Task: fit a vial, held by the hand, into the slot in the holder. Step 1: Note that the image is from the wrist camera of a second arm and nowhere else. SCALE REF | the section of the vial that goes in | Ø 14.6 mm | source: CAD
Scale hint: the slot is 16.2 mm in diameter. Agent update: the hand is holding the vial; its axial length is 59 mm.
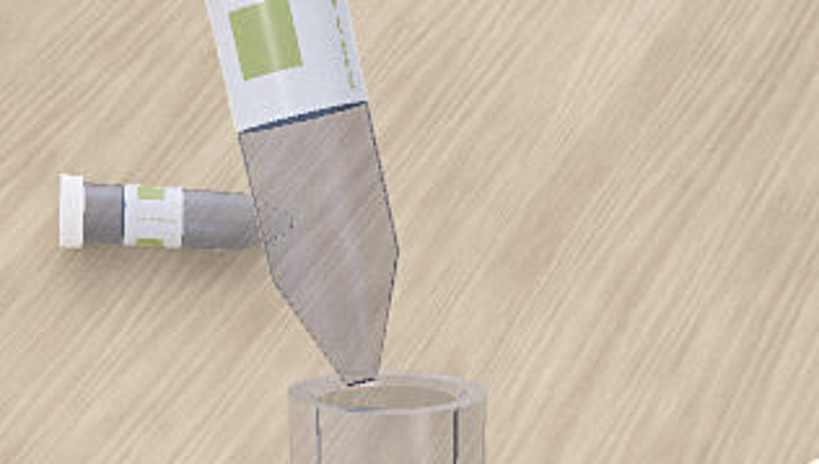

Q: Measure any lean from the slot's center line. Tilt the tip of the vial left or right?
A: Left
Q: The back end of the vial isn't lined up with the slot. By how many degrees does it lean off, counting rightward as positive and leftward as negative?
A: -13°
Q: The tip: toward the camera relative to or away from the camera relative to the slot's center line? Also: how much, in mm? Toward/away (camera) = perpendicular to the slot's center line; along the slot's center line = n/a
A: Toward, 1.7 mm
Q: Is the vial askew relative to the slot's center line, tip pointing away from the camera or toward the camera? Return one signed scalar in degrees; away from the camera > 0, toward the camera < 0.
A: -5
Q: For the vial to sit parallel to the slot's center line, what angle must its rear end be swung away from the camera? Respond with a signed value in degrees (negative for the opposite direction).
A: -5
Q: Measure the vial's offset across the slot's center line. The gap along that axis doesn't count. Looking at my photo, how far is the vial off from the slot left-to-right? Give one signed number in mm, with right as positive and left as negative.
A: -2.9 mm
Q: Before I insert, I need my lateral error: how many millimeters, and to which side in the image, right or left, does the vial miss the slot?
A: 2.9 mm, left
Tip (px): (361, 382)
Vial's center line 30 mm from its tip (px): (300, 109)
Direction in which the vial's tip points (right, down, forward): [0.23, 0.94, 0.26]
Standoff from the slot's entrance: 1.4 mm
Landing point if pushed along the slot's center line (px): (361, 394)
